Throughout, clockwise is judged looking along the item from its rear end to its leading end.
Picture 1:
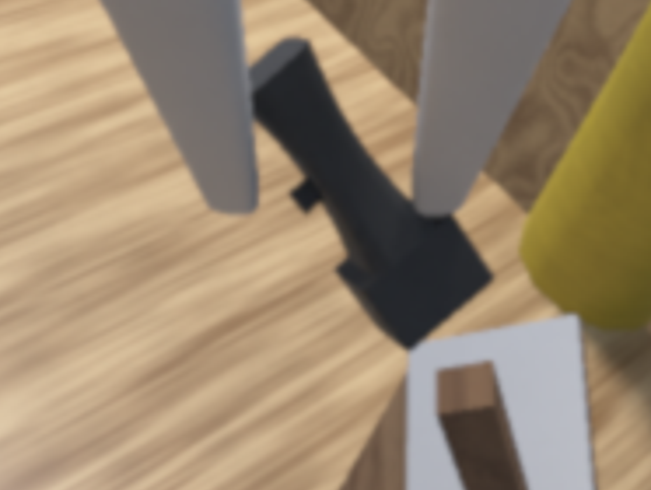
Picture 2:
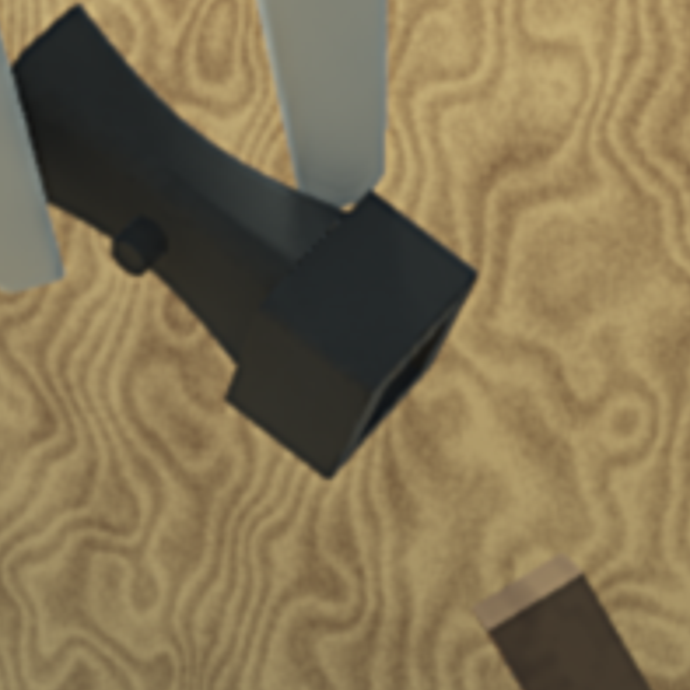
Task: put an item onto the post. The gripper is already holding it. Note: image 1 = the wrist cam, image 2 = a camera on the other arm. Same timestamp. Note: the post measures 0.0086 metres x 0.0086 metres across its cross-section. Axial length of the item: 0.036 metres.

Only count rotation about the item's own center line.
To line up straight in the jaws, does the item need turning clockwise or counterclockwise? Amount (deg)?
19° clockwise
